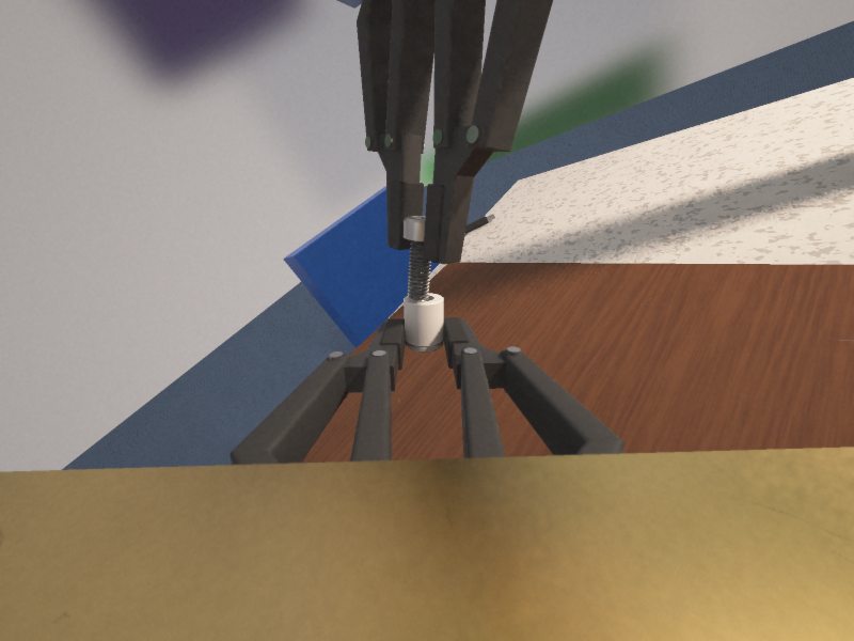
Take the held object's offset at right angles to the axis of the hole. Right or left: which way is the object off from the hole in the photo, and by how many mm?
Left, 2.6 mm

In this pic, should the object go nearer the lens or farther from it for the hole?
Farther

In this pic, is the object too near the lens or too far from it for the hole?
Too near

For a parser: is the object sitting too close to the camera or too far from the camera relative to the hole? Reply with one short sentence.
It is too close to the camera.

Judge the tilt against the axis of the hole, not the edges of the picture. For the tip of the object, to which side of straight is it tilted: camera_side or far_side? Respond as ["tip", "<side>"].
["tip", "far_side"]

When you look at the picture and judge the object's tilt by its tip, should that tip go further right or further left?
The tip should go further right.

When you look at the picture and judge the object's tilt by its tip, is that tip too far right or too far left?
The tip is too far left.

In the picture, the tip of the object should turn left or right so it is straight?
right
